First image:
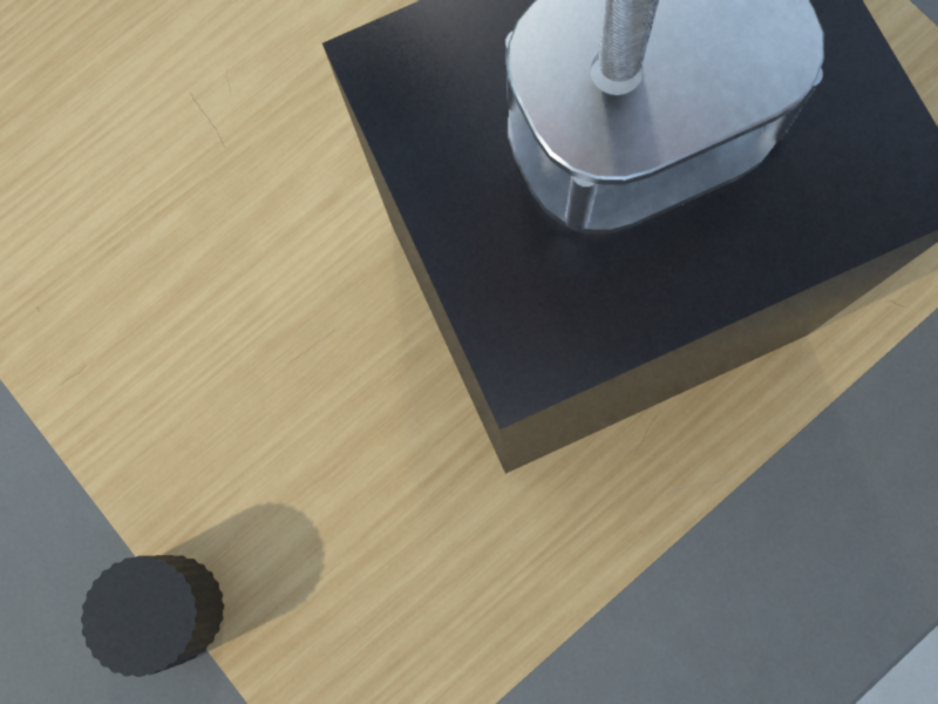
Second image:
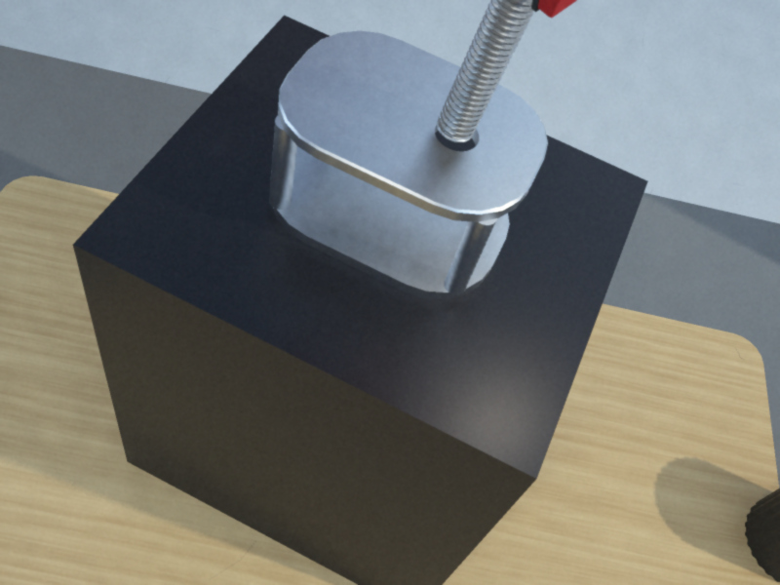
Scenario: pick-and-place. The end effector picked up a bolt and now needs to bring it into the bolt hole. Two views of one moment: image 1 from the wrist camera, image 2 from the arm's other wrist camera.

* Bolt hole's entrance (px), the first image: [616, 70]
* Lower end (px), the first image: [620, 61]
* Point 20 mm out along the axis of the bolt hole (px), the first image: [629, 10]
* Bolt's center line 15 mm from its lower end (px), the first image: [626, 27]
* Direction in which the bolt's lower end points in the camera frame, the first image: [0.08, 0.07, 0.99]
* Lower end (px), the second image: [454, 129]
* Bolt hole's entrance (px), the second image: [457, 134]
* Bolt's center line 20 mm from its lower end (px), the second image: [491, 50]
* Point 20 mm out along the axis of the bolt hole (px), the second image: [482, 58]
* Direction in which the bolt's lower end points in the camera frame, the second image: [-0.28, 0.57, 0.77]
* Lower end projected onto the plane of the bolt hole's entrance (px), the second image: [452, 134]
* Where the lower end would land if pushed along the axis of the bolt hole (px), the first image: [619, 65]

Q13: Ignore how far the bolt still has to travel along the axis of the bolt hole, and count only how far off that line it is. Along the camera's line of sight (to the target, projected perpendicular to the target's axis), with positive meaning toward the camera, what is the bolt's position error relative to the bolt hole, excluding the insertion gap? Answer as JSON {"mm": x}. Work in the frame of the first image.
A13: {"mm": -1.0}

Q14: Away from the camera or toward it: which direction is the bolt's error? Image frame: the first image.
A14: Away from the camera.

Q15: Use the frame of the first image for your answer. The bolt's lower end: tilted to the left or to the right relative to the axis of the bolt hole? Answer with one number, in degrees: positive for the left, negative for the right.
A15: -0.3

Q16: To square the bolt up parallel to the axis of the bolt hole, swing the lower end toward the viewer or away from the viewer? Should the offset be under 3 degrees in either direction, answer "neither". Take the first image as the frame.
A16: Toward
